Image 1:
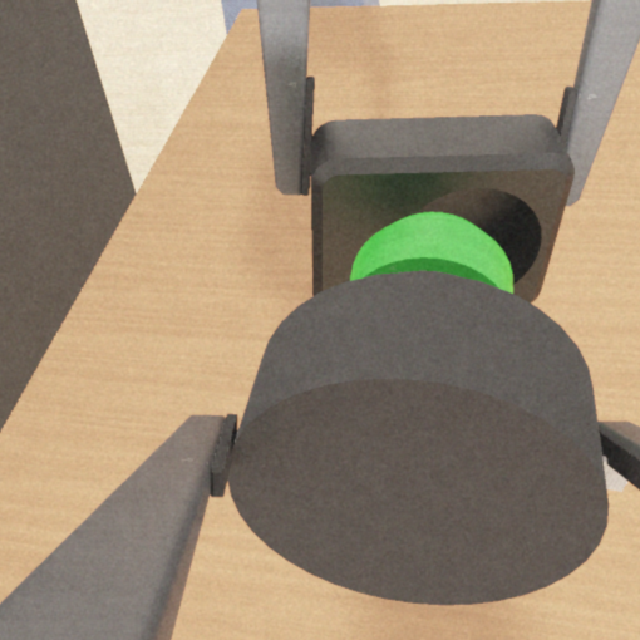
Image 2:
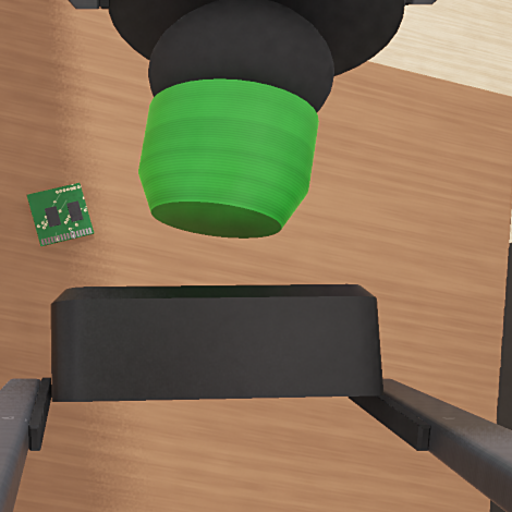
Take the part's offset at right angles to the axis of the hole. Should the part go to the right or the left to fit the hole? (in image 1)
It should go to the right.
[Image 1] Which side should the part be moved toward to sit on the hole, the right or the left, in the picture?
right
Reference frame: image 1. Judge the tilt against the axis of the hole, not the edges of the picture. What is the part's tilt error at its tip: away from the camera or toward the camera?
The tip is off by 6° away from the camera.
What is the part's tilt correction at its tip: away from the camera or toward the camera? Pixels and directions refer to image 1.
The tip needs 6° toward the camera.
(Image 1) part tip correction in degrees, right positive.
-10
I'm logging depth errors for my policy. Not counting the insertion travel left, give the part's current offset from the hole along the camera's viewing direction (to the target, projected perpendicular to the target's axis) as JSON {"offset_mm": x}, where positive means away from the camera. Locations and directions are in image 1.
{"offset_mm": -11}
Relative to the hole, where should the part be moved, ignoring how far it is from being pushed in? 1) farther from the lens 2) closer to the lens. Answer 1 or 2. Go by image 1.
1
